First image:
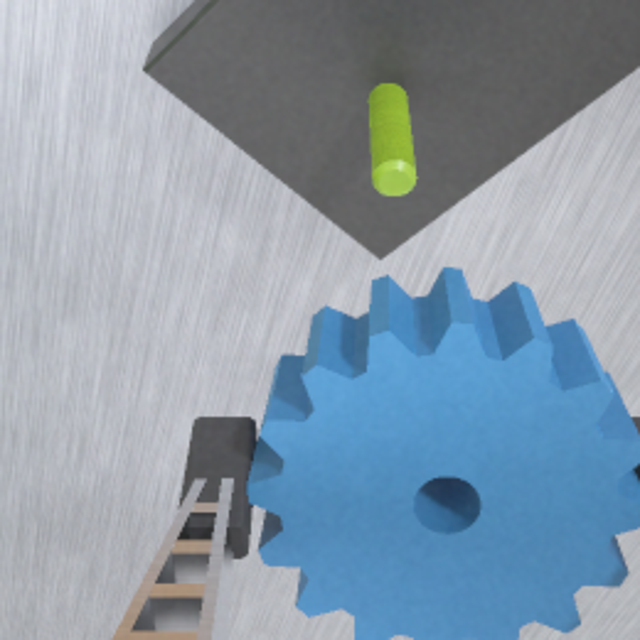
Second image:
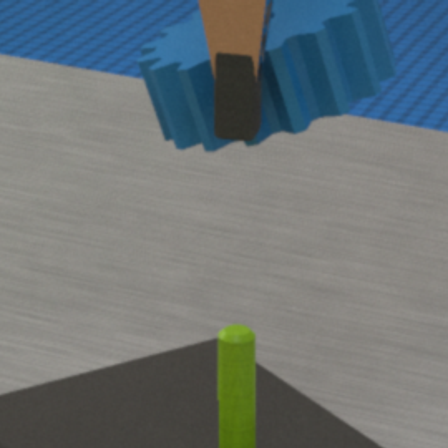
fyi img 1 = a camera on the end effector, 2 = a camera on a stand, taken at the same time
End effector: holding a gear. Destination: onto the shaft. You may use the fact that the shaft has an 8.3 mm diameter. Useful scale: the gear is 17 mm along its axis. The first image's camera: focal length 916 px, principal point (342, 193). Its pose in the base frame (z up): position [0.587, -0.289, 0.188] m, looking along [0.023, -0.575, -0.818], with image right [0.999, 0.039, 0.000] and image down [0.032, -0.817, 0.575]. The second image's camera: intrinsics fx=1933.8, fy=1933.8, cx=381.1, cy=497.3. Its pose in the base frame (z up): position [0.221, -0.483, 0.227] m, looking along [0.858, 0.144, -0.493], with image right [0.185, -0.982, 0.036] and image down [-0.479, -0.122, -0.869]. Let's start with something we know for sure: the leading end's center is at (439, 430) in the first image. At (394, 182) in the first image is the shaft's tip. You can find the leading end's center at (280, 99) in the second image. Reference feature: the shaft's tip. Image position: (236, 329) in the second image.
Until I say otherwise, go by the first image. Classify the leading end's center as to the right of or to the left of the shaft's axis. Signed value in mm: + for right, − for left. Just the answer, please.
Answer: 3.3
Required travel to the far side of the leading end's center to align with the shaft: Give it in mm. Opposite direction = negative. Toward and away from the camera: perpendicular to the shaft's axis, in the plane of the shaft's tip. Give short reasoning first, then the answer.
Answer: The first image: leading end at (439, 430), shaft at (394, 182)
The second image: leading end at (280, 99), shaft at (236, 329)
Let g be the gap along the axis, d the offset away from the first image's camera, and s the offset to the right in the first image
s ≈ 3.3 mm
In the first image it looks 36.6 mm out along the axis: 0.57 g + 0.82 d - 0.01 s = 36.6
In the second image it looks 48.0 mm out along the axis: 0.91 g - 0.04 d + 0.42 s = 48.0
Solving: g = 51.6 mm, d = 8.8 mm
Final answer: -8.8
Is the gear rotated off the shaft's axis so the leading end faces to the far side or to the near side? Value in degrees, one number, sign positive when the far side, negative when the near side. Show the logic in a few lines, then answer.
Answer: If it were straight, the gear would be seen about 50° from end-on
It's seen about 32° from end-on
Its tail end leans 50 - 32 = 18° to the near side, so its leading end points to the far side
Final answer: 18
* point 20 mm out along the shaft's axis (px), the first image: (400, 249)
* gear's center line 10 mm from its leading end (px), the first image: (443, 471)
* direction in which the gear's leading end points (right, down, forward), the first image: [0.05, -0.30, 0.95]
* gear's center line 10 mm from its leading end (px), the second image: (265, 54)
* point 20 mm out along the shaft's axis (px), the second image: (236, 245)
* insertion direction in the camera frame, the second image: [-0.04, 0.87, 0.49]
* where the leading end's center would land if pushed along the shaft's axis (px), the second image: (277, 325)
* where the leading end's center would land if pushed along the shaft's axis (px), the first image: (415, 218)
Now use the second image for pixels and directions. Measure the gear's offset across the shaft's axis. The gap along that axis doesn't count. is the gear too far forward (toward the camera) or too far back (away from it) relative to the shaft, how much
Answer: too far back, 2.5 mm
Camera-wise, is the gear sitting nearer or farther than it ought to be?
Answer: farther
